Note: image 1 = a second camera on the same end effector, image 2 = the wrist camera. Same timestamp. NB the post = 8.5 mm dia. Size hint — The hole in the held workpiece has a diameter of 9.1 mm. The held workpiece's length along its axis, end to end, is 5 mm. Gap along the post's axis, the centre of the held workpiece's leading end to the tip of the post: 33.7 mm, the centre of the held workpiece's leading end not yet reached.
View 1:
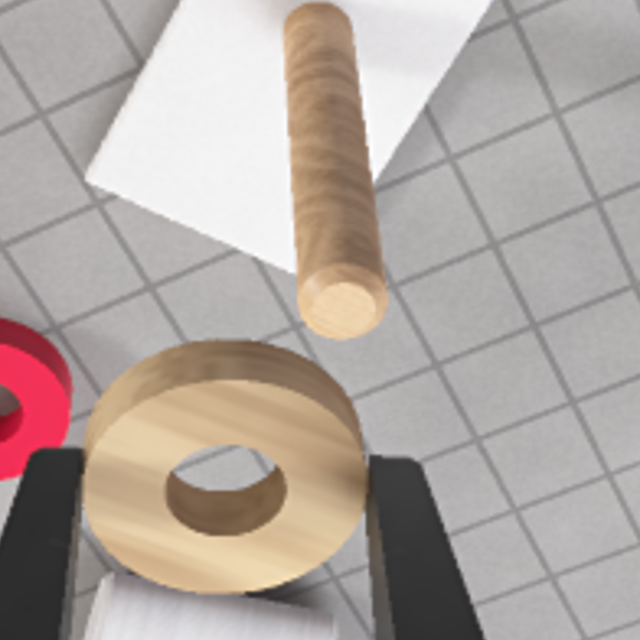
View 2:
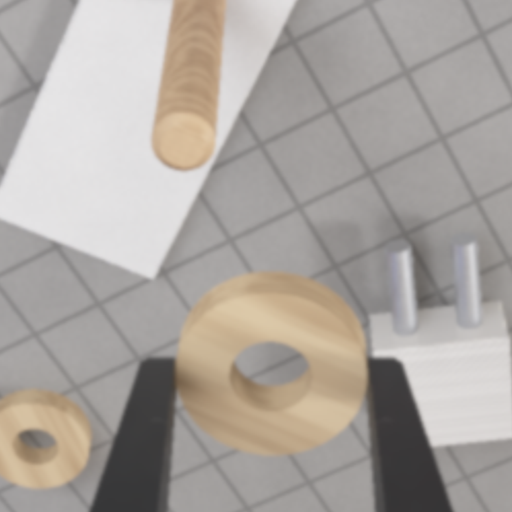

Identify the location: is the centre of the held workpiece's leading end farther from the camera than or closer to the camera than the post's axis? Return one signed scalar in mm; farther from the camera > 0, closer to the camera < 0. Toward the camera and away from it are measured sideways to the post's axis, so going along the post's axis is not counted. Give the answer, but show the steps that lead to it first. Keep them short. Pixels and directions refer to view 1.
View 1: leading end at (223, 446), post at (343, 309)
View 2: leading end at (272, 352), post at (182, 146)
Let g be the gap along the axis, d the offset away from view 1's camera, and s the offset to the right in view 1
s ≈ -10.7 mm
In view 1 it looks 9.6 mm out along the axis: 0.55 g + 0.83 d + 0.05 s = 9.6
In view 2 it looks 21.8 mm out along the axis: 0.45 g - 0.87 d + 0.2 s = 21.8
Solving: g = 33.7 mm, d = -10.1 mm
Answer: -10.1
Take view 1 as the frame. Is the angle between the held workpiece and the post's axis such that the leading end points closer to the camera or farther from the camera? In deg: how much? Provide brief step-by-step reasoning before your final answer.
Leading end at (223, 446)
10 mm back along its center line: (228, 535)
If it were straight, that would be at (223, 530)
The difference has a component of 5.4 px farther from the camera
At about 10.63 px/mm, that's 5.4 / 10.63 = 0.5 mm
Its back end leans asin(0.5 / 10) = 3° that way, so its leading end points closer to the camera
Answer: Closer, 3°
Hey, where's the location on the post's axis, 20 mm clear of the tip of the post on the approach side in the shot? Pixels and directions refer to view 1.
(355, 437)
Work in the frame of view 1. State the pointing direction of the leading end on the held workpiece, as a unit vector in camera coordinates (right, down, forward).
[-0.05, -0.61, 0.79]
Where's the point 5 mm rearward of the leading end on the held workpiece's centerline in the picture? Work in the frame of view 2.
(270, 375)
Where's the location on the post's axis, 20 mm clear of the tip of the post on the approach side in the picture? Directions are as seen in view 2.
(174, 222)
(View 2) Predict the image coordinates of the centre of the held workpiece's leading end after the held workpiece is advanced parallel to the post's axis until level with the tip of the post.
(272, 208)
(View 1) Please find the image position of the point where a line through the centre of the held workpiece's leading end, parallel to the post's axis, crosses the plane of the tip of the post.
(223, 221)
